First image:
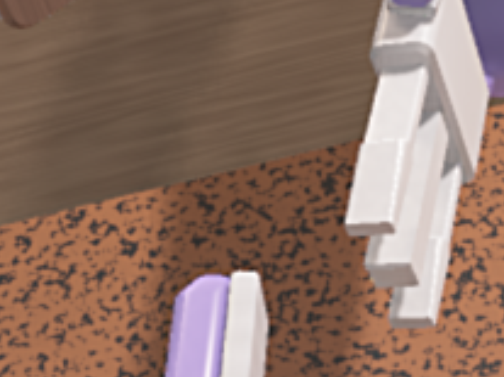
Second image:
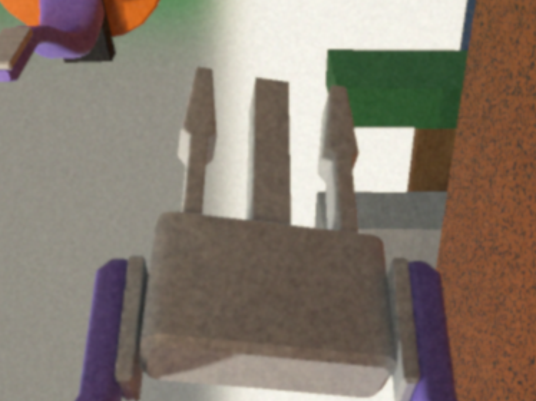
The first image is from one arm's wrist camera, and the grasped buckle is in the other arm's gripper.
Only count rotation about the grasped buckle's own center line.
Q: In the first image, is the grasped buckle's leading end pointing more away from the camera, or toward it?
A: toward

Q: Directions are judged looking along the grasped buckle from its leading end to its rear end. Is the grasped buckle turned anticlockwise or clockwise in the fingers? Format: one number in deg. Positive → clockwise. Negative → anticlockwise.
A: -10
